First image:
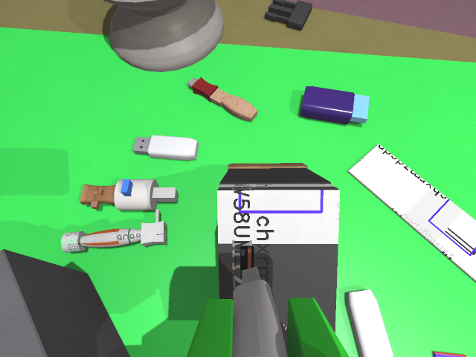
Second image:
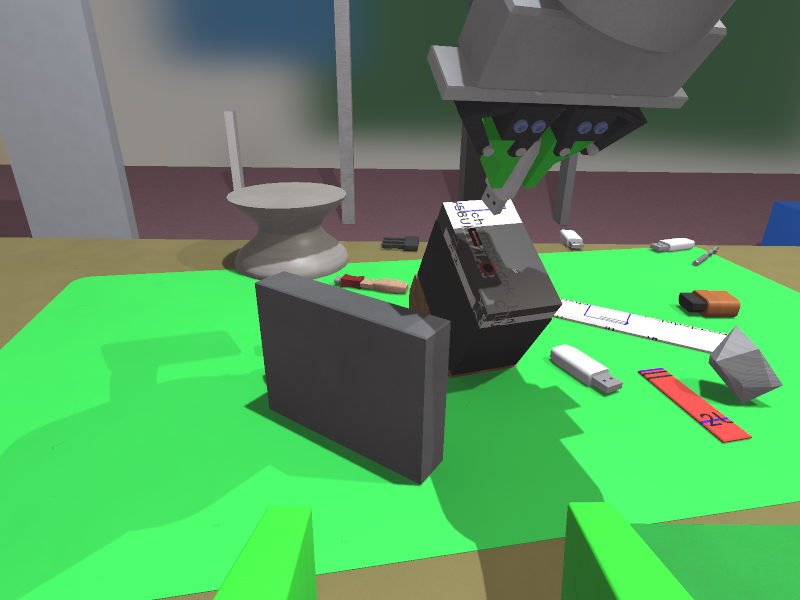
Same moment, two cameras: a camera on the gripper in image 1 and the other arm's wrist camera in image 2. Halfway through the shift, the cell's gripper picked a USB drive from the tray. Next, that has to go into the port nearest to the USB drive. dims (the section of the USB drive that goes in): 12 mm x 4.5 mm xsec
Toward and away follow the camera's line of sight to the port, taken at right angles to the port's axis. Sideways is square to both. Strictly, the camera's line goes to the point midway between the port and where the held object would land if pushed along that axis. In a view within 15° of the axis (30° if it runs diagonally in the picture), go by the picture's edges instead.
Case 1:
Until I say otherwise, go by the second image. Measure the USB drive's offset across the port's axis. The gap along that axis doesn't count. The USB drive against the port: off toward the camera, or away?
away
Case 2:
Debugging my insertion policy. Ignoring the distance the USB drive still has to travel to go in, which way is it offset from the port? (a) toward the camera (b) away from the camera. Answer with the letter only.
b
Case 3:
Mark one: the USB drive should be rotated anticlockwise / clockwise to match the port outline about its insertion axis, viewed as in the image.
clockwise
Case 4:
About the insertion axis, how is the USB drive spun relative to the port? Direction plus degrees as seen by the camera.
CCW 15°
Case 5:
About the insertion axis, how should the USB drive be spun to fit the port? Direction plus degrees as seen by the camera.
CW 15°
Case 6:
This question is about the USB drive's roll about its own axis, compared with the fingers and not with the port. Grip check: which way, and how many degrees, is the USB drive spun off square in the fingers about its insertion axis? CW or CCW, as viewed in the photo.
CCW 15°
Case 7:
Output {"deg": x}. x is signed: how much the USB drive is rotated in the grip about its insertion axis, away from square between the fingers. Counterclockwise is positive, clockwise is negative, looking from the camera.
{"deg": 15}
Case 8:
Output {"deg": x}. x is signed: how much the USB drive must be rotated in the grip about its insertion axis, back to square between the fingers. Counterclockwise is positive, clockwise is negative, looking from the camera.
{"deg": -15}
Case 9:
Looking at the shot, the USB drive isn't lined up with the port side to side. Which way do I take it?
Left
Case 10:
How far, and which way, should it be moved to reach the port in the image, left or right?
1 mm left
